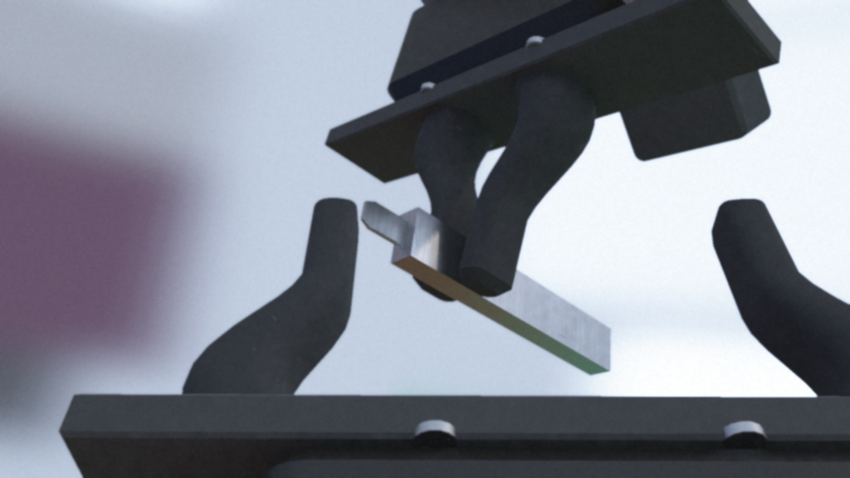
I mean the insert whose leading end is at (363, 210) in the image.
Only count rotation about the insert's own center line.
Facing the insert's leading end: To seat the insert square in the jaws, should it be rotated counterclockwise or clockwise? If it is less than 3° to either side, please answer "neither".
Clockwise
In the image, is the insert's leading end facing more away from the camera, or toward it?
Toward
